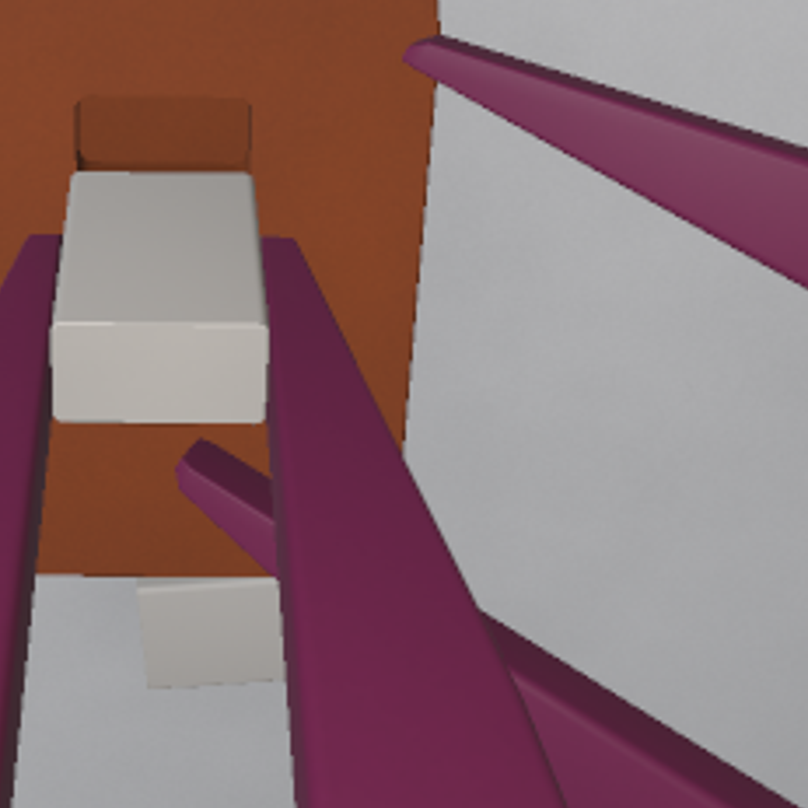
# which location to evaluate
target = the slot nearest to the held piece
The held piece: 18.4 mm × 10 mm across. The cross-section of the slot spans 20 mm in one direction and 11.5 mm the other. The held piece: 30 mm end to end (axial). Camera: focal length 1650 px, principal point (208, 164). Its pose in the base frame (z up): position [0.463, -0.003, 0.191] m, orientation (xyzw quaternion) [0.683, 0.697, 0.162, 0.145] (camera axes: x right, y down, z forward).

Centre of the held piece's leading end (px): (162, 216)
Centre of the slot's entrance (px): (163, 143)
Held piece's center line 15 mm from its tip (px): (161, 289)
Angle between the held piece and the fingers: 5 degrees
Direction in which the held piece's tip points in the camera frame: [-0.02, -0.42, 0.91]
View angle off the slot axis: 24 degrees
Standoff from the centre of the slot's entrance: 21.6 mm
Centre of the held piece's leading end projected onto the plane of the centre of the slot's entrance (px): (163, 130)
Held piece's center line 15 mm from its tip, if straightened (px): (161, 289)
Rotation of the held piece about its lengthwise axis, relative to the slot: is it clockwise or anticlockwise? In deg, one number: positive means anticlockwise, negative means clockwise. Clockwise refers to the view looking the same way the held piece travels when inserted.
0
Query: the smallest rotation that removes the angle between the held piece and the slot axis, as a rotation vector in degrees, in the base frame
[0, 0, 0]
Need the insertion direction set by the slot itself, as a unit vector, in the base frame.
[0.00, 0.00, -1.00]
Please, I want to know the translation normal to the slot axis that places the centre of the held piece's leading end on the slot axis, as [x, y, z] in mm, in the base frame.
[1.5, 0.0, 0.0]
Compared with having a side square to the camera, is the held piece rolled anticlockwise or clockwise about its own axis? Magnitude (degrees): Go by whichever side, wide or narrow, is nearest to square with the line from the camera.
0 degrees
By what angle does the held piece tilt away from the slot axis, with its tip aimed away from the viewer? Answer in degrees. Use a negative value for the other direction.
0
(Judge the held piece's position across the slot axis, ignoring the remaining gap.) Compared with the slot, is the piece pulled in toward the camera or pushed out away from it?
Pulled in
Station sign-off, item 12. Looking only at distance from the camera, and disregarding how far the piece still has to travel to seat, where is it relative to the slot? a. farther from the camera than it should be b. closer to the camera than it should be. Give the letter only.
b
